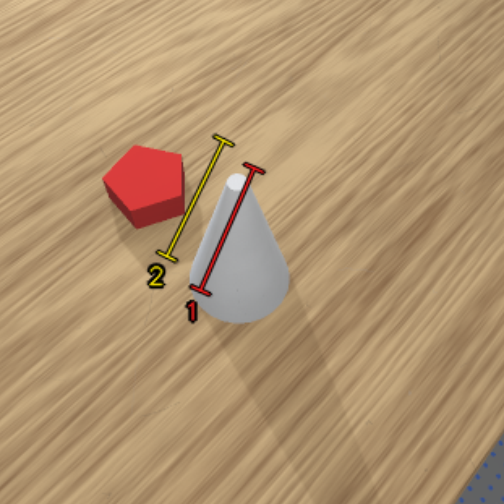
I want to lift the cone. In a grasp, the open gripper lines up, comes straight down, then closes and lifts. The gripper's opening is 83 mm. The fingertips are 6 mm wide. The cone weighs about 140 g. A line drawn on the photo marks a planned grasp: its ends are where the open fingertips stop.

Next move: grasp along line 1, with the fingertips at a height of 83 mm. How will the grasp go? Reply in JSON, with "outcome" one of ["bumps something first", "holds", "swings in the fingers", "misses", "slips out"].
{"outcome": "holds"}
